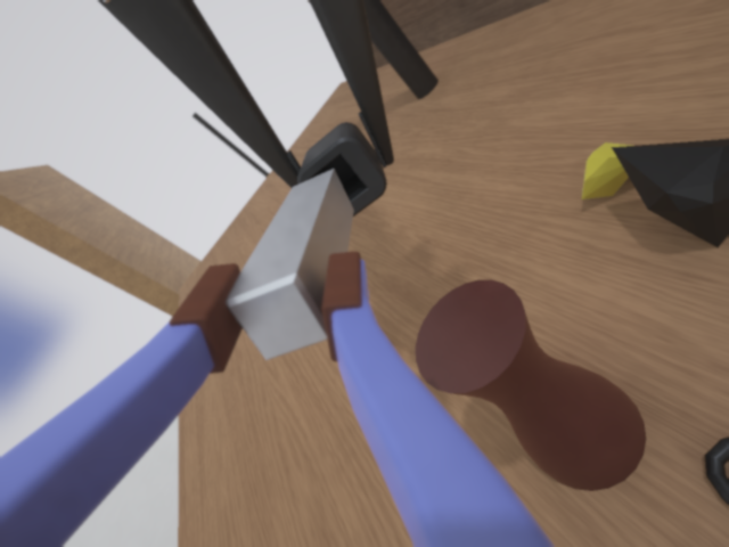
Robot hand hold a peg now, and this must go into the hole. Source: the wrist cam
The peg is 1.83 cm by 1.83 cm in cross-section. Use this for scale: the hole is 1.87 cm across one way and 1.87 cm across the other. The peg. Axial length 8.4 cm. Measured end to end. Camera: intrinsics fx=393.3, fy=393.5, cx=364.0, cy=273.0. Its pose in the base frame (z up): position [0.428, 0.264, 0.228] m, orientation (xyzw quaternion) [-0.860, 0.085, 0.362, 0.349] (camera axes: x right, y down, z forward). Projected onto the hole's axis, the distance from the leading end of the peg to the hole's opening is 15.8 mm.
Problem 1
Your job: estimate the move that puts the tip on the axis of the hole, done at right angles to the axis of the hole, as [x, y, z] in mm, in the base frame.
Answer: [3.8, 0.8, -3.5]
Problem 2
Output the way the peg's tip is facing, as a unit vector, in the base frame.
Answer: [-0.27, 0.95, -0.18]
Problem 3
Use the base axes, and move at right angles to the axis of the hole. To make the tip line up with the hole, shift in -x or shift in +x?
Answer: +x
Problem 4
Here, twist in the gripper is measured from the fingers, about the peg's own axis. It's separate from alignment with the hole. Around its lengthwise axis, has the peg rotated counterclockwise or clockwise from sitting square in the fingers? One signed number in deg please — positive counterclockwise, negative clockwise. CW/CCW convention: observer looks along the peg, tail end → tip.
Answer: 18
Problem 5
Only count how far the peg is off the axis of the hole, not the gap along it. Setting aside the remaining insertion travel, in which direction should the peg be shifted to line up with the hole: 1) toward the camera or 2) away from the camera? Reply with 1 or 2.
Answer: 1
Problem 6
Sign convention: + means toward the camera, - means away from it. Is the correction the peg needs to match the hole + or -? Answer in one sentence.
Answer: The correction is +.
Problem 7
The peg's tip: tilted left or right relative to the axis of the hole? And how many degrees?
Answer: 4 degrees right
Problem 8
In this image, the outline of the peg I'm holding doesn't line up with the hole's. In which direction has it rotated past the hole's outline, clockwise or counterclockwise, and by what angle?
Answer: Clockwise, 13°.
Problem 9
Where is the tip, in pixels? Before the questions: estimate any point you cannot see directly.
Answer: [323, 197]
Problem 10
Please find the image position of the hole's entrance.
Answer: [337, 184]
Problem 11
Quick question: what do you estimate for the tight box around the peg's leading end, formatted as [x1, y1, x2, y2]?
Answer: [297, 171, 350, 221]
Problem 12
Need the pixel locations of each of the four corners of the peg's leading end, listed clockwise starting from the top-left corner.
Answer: [297, 187], [332, 171], [350, 207], [315, 221]
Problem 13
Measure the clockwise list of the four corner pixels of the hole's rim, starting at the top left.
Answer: [307, 181], [340, 154], [367, 188], [334, 213]
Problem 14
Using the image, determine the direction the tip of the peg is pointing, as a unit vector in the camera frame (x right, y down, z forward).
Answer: [0.03, -0.50, 0.87]
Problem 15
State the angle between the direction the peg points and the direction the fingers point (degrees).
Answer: 4
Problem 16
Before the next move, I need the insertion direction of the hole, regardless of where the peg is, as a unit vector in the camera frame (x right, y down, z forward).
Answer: [-0.04, -0.51, 0.86]
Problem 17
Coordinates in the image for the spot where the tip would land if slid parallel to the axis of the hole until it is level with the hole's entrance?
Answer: [325, 185]
